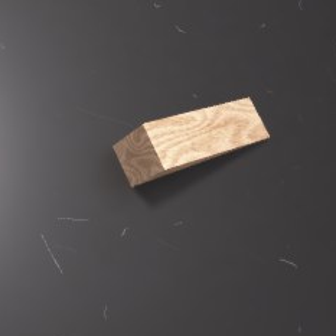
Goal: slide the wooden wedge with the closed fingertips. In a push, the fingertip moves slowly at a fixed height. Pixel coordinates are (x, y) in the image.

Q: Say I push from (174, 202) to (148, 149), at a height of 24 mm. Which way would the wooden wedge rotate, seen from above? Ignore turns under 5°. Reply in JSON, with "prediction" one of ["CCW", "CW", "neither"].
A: {"prediction": "CW"}
